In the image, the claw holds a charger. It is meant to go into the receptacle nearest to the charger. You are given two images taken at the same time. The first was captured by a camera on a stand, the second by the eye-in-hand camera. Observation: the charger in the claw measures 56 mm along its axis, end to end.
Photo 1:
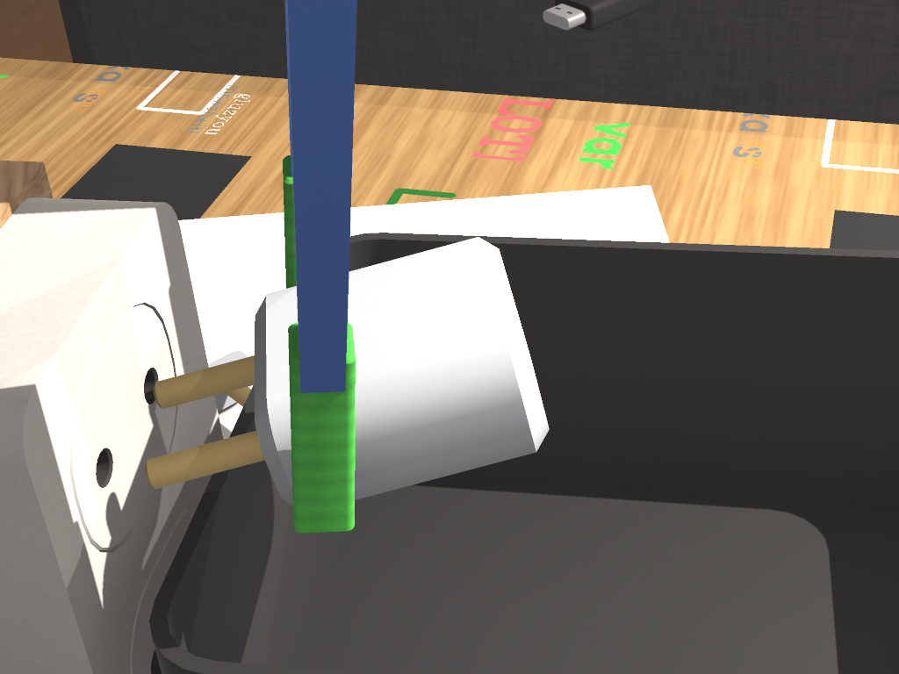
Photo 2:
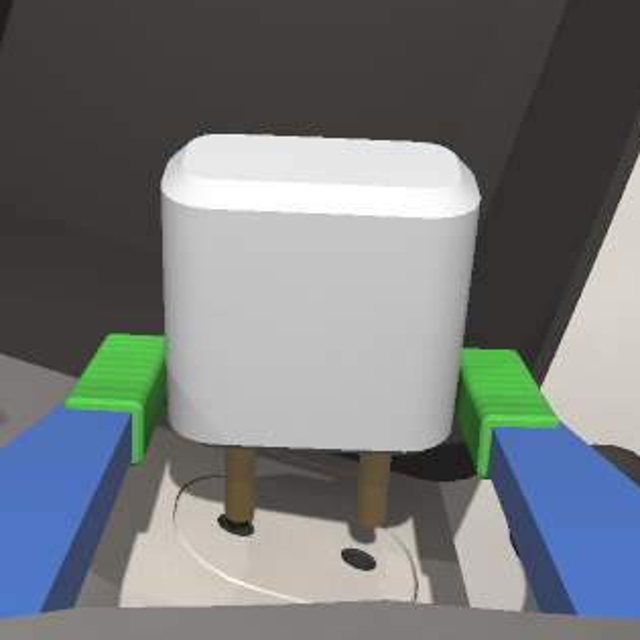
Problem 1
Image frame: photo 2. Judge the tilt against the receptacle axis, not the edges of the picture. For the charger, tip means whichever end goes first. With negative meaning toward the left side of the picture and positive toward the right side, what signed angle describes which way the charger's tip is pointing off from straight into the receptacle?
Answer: +14°

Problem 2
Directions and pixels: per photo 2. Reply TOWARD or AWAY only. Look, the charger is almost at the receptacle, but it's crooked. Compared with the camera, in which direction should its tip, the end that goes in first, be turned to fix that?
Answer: TOWARD

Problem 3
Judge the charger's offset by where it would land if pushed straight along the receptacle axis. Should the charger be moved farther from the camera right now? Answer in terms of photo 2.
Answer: No

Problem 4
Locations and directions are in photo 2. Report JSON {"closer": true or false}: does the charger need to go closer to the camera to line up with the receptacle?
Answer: {"closer": true}
